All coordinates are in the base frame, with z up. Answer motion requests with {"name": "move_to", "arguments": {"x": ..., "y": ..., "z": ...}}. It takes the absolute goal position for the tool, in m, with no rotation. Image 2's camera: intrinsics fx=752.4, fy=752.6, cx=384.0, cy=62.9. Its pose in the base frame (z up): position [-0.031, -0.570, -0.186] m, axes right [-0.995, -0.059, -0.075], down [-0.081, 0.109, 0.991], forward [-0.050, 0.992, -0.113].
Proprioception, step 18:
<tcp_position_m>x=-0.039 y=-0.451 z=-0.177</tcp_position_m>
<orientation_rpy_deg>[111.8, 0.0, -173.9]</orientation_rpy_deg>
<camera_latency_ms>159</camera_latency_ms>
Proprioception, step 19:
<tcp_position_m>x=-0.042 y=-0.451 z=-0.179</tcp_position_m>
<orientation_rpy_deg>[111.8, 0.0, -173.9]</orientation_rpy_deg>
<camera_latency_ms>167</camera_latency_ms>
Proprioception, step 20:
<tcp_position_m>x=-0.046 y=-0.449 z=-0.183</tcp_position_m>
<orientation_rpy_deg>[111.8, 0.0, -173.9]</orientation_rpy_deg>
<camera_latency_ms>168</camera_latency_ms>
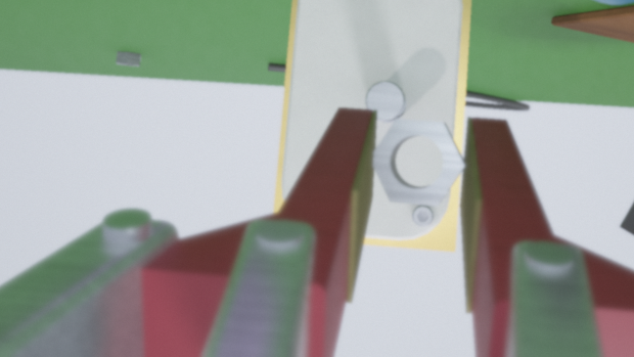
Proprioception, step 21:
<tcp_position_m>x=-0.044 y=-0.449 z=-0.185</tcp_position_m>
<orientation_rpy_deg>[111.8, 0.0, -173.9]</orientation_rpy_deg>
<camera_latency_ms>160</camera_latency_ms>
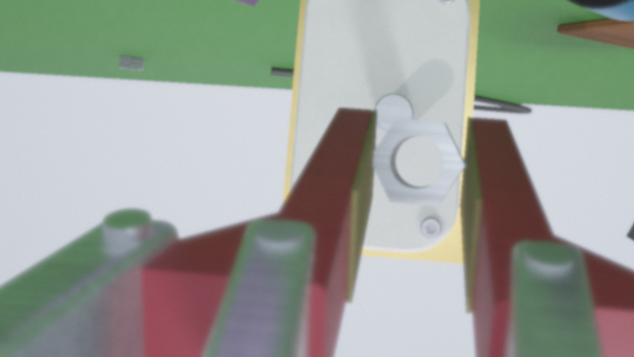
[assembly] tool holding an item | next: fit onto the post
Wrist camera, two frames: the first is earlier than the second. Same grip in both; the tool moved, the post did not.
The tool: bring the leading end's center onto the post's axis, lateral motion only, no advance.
{"name": "move_to", "arguments": {"x": -0.038, "y": -0.448, "z": -0.194}}

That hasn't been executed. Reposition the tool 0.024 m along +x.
{"name": "move_to", "arguments": {"x": -0.020, "y": -0.449, "z": -0.185}}

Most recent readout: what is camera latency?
160 ms

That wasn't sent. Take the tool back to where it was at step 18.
{"name": "move_to", "arguments": {"x": -0.039, "y": -0.451, "z": -0.177}}
